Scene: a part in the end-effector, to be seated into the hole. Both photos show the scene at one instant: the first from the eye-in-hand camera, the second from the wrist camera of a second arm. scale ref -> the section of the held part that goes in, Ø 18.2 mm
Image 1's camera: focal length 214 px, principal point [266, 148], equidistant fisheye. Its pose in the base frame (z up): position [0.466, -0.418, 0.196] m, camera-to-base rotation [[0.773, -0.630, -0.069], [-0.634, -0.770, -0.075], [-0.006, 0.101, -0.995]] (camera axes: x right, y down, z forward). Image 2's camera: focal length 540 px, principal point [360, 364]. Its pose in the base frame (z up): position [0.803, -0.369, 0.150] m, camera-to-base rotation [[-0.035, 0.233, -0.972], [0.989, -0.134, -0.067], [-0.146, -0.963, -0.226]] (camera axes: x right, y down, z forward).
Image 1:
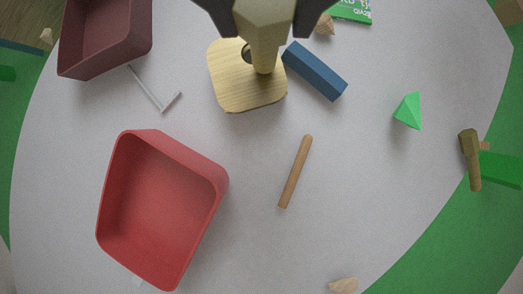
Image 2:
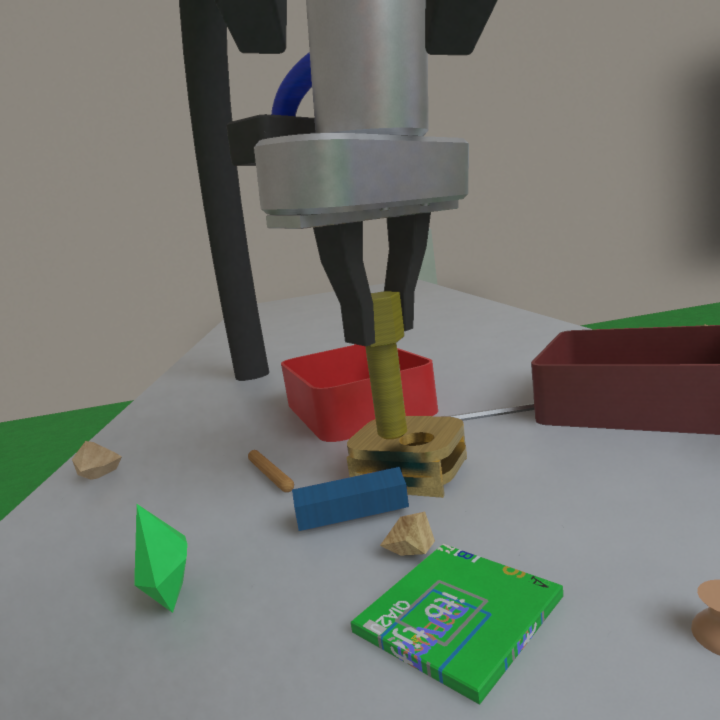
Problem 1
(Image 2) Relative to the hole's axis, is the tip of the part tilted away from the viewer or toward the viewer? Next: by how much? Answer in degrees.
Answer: 2° away

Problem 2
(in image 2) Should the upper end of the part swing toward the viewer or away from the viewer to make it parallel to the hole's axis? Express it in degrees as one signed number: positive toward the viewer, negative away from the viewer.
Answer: -2

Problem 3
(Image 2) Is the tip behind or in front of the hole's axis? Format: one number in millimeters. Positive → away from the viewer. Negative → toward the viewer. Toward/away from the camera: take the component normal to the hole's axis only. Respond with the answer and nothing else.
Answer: 0.6

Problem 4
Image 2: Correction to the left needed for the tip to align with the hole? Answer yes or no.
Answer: no

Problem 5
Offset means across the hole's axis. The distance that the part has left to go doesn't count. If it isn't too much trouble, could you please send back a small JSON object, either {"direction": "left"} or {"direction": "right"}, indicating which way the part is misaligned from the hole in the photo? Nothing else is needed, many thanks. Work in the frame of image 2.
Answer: {"direction": "left"}
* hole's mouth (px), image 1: [253, 52]
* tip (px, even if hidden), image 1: [264, 63]
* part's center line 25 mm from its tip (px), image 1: [264, 51]
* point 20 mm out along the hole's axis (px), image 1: [252, 43]
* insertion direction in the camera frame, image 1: [0.01, -0.10, 0.99]
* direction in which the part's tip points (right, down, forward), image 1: [-0.02, -0.07, 1.00]
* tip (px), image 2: [392, 434]
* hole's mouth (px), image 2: [416, 438]
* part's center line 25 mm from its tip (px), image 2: [387, 395]
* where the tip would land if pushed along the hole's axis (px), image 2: [393, 441]
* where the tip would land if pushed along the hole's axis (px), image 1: [264, 65]

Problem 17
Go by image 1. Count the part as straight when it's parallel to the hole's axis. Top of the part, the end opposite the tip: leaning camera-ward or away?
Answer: Away

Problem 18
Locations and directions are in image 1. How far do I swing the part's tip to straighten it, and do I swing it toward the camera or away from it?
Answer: 2°, away from the camera

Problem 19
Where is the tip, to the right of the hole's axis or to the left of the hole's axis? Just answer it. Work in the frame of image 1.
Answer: right

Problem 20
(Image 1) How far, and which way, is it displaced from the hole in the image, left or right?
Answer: 6.9 mm right
